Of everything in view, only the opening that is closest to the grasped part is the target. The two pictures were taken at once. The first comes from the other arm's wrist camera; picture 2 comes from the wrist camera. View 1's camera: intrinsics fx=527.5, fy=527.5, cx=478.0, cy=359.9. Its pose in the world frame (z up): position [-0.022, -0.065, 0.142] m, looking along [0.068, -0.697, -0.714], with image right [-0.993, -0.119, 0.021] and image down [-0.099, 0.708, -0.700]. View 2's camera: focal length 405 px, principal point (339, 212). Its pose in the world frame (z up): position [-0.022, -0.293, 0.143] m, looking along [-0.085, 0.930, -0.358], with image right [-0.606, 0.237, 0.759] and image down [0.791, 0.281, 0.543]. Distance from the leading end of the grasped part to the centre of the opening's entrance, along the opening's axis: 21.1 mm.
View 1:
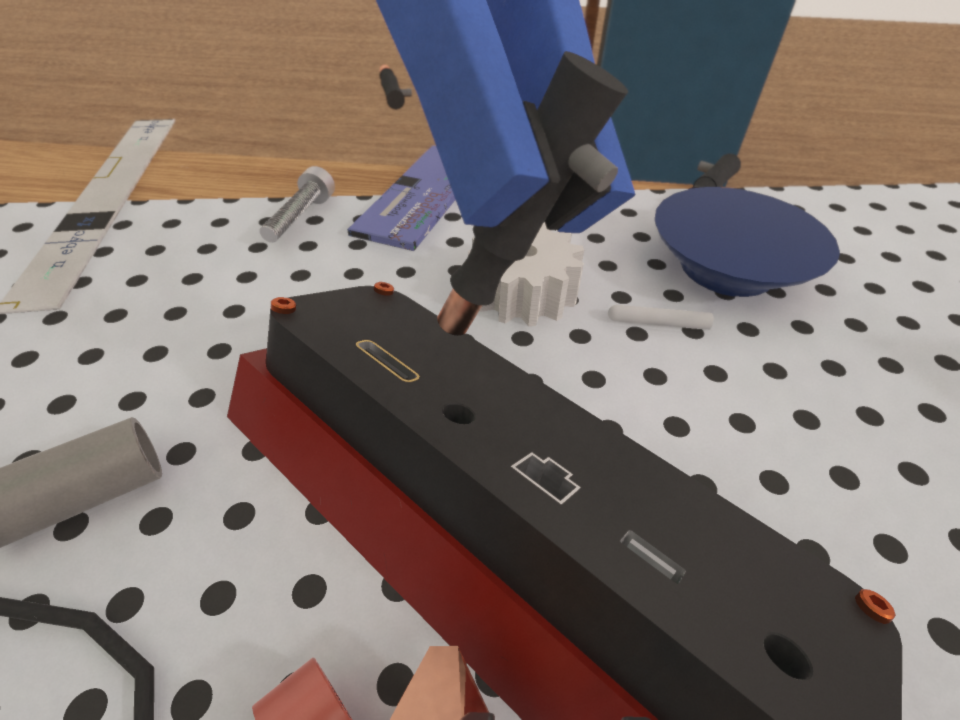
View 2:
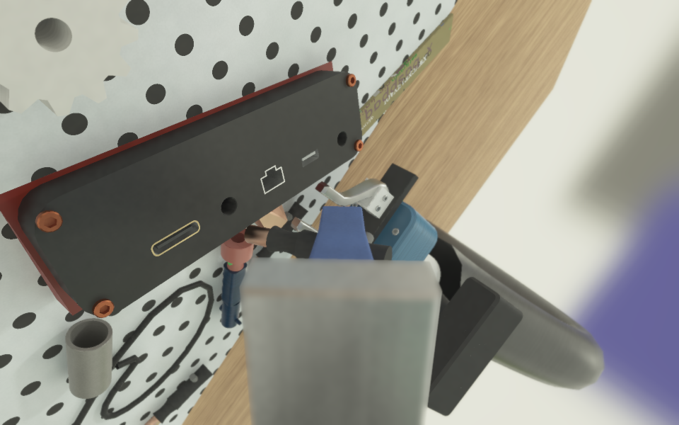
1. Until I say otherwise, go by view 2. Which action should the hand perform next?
Tilt the grasped part's rear end 10 deg down in the image and 14 deg towards the camera, pivoting on its tip. Move the grasped part 7.0 mm up in the image and 2.5 mm away from the camera. Then slide it straight in.
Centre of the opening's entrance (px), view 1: (458, 413)
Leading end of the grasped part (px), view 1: (452, 324)
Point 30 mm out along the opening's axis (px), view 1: (493, 300)
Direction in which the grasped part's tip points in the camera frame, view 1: [-0.43, 0.65, 0.63]
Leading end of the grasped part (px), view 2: (249, 233)
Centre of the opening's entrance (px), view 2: (229, 206)
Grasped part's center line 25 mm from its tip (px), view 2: (306, 245)
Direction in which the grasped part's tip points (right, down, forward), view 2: [-0.92, -0.16, 0.36]
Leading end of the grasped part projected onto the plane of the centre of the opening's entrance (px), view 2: (217, 219)
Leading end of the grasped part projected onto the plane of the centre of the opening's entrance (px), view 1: (430, 401)
